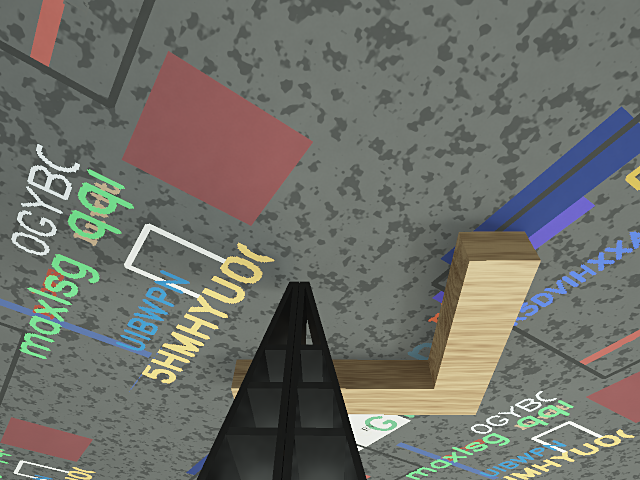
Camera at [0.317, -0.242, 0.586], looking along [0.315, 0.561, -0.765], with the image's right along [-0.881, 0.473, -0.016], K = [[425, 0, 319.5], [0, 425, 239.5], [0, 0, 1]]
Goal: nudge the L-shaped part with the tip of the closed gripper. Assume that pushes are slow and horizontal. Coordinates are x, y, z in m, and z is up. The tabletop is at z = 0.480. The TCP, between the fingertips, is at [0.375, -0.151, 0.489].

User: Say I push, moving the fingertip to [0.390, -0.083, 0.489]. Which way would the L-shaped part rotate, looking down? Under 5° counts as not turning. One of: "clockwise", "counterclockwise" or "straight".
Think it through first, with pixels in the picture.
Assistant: The push goes from [300, 298] to [347, 402].
In the picture, it goes mostly down.
The center of mass is at [398, 362]. Projected to the push's height, it's at [399, 367].
The push's line passes left of the center of mass.
Pushing down, left of the center of mass, turns it counterclockwise.
Answer: counterclockwise

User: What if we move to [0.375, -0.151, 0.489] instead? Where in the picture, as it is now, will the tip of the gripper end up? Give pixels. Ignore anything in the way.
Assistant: [299, 297]

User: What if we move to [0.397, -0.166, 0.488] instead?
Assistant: [220, 289]

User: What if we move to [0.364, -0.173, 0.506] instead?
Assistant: [291, 283]
